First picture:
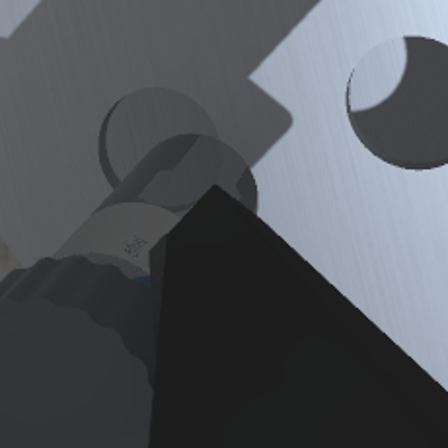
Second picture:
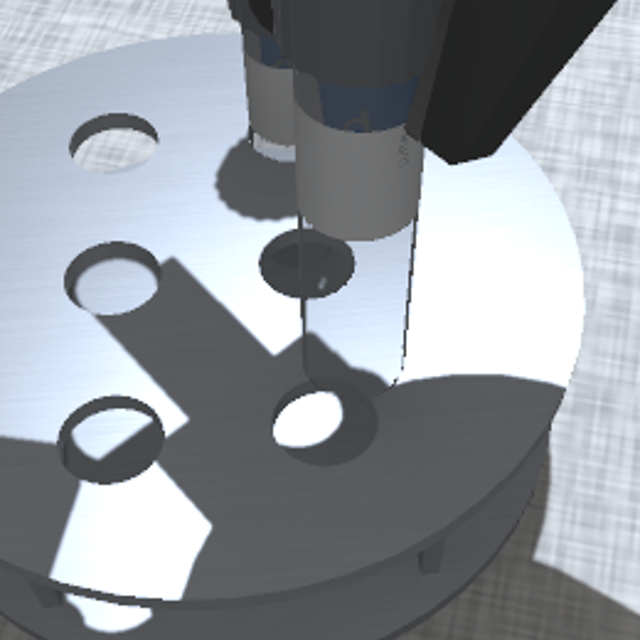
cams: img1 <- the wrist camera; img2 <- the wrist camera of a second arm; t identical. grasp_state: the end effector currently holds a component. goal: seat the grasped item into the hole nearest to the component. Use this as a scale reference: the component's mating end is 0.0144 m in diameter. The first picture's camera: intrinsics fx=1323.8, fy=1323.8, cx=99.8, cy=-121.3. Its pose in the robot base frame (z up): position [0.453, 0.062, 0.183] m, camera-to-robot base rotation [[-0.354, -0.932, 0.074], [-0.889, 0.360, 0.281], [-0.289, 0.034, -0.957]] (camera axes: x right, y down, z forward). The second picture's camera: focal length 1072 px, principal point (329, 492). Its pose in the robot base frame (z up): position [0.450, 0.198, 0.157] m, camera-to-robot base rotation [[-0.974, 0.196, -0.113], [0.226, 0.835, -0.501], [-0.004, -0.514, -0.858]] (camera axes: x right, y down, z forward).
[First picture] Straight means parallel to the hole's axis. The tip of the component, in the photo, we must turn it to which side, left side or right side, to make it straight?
right

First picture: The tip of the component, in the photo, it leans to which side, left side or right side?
left

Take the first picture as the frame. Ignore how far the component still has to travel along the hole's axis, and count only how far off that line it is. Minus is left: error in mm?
6.0 mm

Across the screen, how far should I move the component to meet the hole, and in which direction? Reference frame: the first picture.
6.0 mm to the left

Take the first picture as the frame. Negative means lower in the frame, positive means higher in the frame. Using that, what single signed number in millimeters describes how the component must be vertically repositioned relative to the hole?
+3.2 mm

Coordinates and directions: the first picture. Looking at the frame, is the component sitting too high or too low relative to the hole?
Too low
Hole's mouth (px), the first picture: (158, 150)
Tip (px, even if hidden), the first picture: (196, 194)
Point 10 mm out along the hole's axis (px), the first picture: (136, 171)
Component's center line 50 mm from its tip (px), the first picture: (81, 365)
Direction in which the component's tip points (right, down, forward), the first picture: [0.25, -0.03, 0.97]
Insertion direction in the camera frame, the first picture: [0.29, -0.03, 0.96]
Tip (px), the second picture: (353, 363)
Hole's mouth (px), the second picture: (325, 421)
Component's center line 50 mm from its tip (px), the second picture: (362, 45)
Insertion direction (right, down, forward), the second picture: [0.00, 0.51, 0.86]
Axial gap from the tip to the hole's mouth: 6.4 mm
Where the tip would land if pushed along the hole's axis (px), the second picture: (352, 390)
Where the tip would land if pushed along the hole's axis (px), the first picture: (208, 180)
